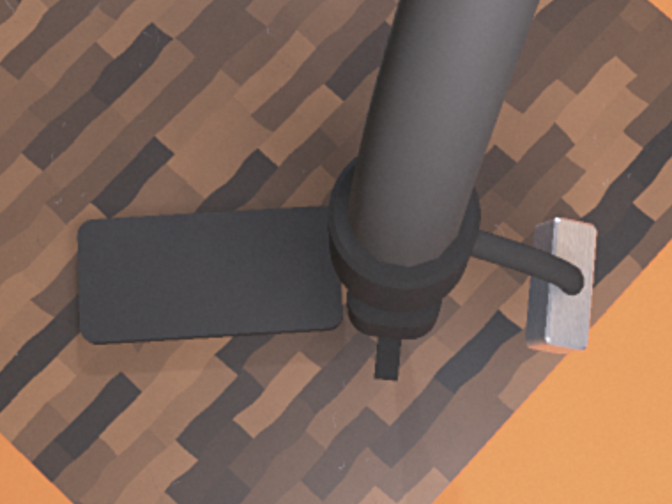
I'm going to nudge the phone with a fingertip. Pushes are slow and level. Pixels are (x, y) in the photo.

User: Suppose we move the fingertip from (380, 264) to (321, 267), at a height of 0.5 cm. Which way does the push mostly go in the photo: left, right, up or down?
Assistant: left

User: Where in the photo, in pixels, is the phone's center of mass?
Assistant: (210, 274)

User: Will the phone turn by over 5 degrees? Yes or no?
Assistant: No
